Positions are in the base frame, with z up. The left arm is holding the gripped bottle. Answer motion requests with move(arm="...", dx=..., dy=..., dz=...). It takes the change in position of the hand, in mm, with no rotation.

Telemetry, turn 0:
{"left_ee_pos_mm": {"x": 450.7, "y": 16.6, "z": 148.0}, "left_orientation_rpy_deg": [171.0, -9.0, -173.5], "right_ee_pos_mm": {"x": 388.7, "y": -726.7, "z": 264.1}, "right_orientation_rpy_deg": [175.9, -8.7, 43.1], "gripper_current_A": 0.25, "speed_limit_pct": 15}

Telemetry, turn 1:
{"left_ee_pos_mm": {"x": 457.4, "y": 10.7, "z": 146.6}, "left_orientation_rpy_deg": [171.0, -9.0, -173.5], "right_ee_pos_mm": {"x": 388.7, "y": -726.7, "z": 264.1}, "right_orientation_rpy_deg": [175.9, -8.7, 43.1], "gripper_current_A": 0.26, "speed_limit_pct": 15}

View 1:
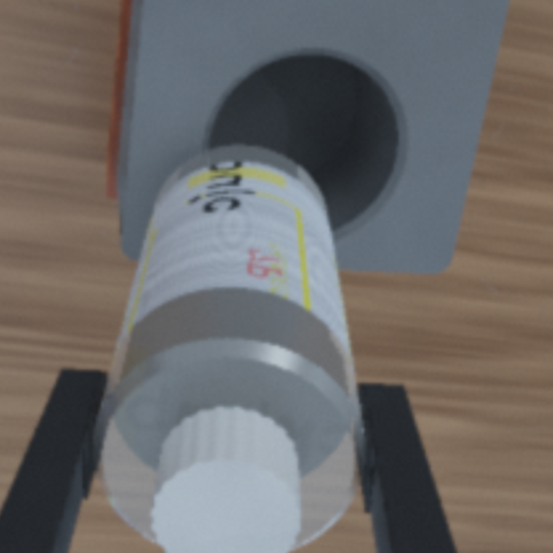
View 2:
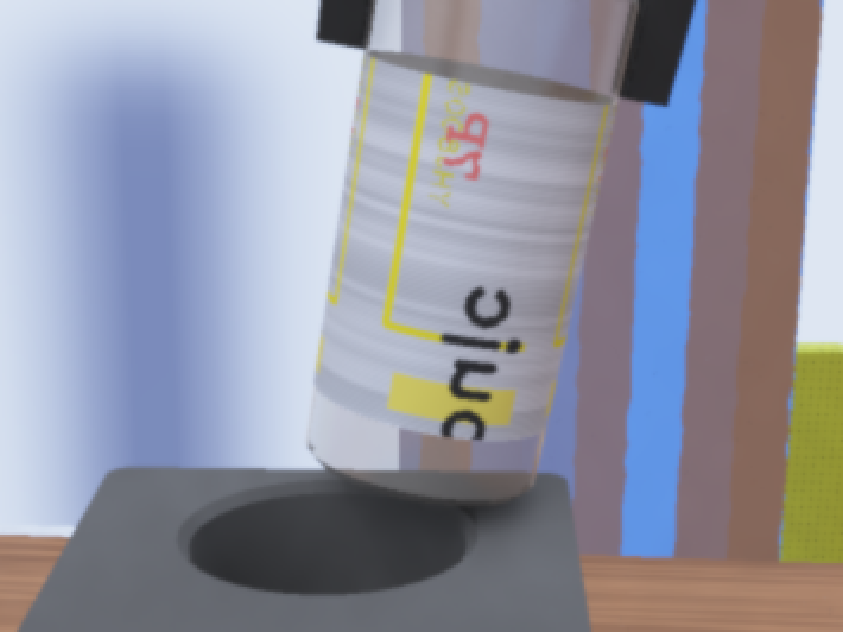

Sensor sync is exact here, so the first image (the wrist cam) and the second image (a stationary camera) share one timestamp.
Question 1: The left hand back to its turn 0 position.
move(arm="left", dx=-6.7, dy=5.9, dz=1.4)
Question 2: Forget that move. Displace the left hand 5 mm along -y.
move(arm="left", dx=0.0, dy=-5.0, dz=0.0)
